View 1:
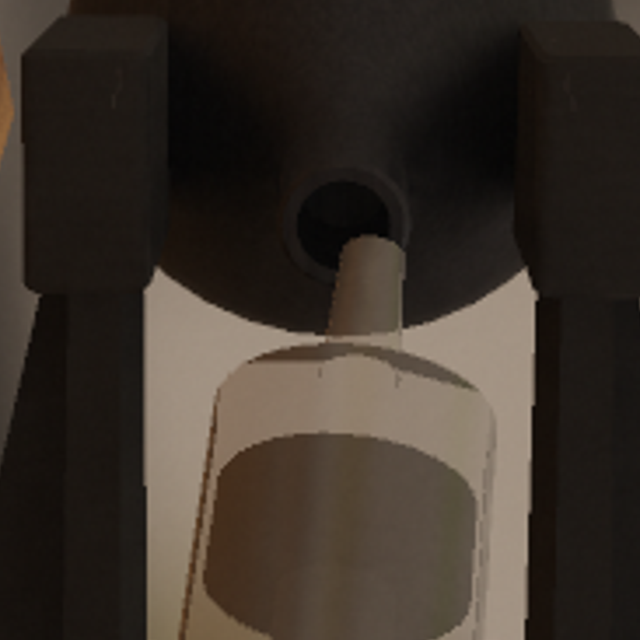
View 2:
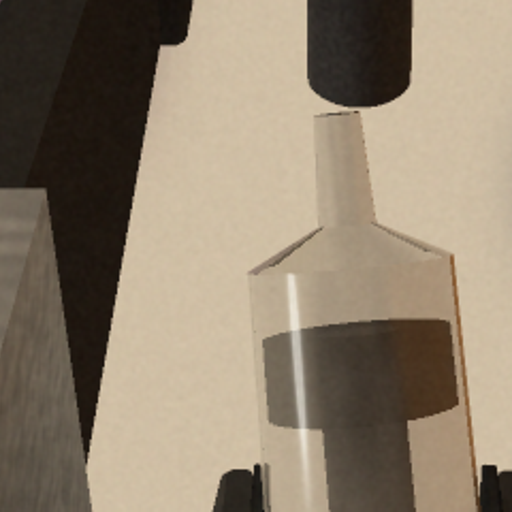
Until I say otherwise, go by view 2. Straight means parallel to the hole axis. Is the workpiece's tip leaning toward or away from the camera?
It's leaning away from the camera.

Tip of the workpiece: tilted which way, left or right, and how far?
5° to the left

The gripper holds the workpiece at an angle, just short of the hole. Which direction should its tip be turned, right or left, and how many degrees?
Right, 5 degrees

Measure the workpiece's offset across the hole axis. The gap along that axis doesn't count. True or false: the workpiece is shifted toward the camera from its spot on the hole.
True

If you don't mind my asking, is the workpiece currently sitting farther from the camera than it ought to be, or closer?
closer

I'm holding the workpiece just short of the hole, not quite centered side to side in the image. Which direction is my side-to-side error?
Leftward.

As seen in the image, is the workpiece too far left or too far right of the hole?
Too far left

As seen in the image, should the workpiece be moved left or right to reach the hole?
Right
